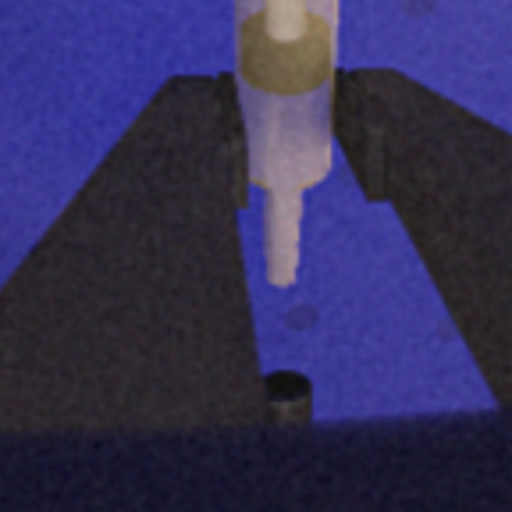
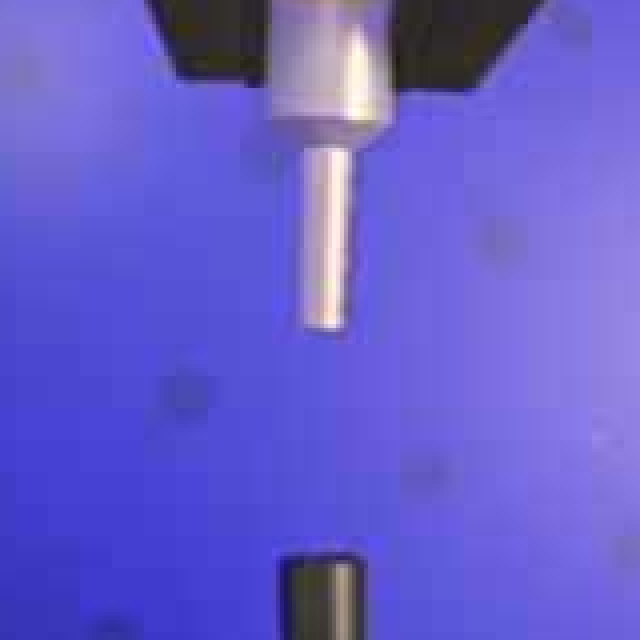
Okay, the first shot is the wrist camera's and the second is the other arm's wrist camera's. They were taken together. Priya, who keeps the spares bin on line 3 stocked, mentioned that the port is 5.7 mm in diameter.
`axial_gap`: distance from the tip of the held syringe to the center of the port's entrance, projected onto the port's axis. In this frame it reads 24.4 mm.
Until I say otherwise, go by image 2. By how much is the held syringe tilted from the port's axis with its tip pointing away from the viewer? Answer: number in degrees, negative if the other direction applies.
+9
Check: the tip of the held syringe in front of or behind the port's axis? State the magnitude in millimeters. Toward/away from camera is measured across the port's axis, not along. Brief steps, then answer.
Image 2: tip at (320, 325), port at (321, 556)
Image 1: tip at (280, 275), port at (284, 385)
Let g be the gap along the axis, d the offset away from image 2's camera, and s the offset to the right in image 2
s ≈ 0.2 mm
In image 2 it looks 24.1 mm out along the axis: 1.0 g + 0.08 d = 24.1
In image 1 it looks 16.2 mm out along the axis: 0.76 g + 0.64 d - 0.01 s = 16.2
Solving: g = 24.4 mm, d = -3.6 mm
So: 3.6 mm in front
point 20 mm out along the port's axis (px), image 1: (280, 285)
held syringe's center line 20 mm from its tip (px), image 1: (283, 168)
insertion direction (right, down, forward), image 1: [0.07, 0.90, 0.42]
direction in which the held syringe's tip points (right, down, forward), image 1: [0.03, 0.82, 0.57]
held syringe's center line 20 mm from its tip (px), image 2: (326, 135)
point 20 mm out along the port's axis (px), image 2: (319, 370)
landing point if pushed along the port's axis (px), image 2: (323, 559)
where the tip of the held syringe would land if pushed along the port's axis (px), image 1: (285, 401)
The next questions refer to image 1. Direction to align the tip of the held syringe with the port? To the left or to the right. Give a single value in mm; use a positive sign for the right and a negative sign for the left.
-0.2
